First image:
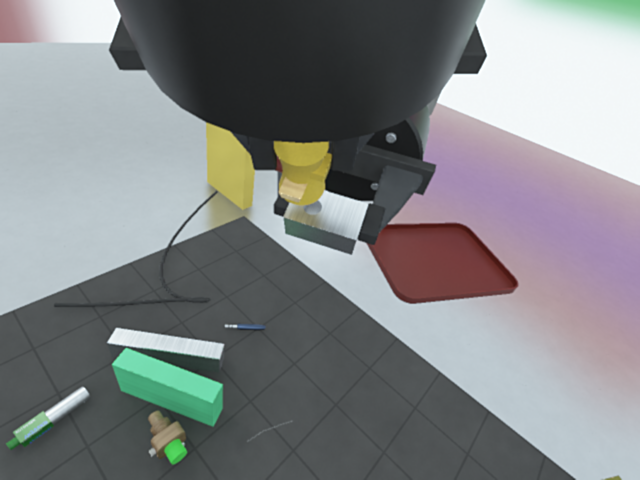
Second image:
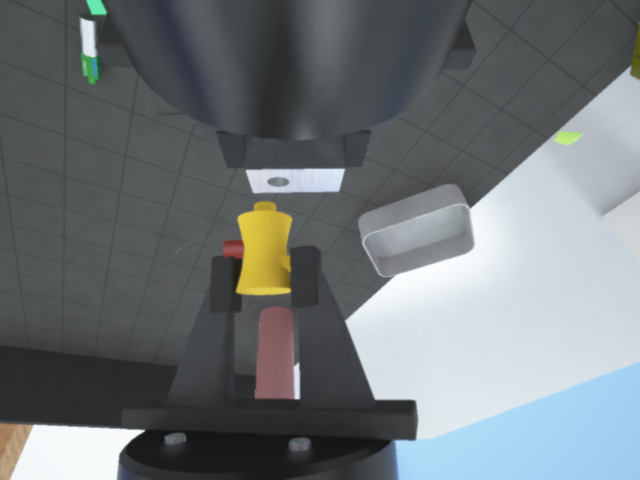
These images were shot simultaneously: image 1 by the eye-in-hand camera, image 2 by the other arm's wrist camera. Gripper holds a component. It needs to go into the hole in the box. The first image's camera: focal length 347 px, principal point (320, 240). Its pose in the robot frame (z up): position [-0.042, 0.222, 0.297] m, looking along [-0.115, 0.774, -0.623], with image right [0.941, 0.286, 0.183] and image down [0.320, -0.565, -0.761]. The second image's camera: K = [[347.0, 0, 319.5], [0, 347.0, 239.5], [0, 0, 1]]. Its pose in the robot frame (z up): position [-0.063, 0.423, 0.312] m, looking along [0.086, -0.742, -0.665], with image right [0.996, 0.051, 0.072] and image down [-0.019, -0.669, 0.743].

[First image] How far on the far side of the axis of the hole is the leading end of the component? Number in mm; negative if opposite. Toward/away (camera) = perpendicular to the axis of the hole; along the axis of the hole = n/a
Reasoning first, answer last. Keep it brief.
The first image: leading end at (302, 193), hole at (312, 206)
The second image: leading end at (265, 205), hole at (278, 182)
Let g be the gap along the axis, d the offset away from the first image's camera, and s the offset to the right in the first image
s ≈ -4.5 mm
In the first image it looks 5.4 mm out along the axis: 0.52 g + 0.86 d + 0.02 s = 5.4
In the second image it looks 7.9 mm out along the axis: 0.91 g - 0.39 d - 0.16 s = 7.9
Solving: g = 8.4 mm, d = 1.3 mm
=> 1.3
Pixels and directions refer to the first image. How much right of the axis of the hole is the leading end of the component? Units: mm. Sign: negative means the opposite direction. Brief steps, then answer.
Leading end at (302, 193), hole at (312, 206)
Gap along the axis ≈ 8.5 mm
Pushed straight in, it lands at (302, 203)
Its miss has a component of 10.3 px left
Scale that way ≈ 2.31 px/mm
Offset = 10.3 / 2.31 = 4.5 mm
=> -4.5
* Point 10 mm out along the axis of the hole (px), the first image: (313, 193)
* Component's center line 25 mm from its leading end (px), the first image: (301, 153)
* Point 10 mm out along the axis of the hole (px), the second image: (278, 208)
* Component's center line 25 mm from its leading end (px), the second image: (265, 276)
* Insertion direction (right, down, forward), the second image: [-0.04, -0.96, 0.27]
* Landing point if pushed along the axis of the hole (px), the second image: (265, 182)
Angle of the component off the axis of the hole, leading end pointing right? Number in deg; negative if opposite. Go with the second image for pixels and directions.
0
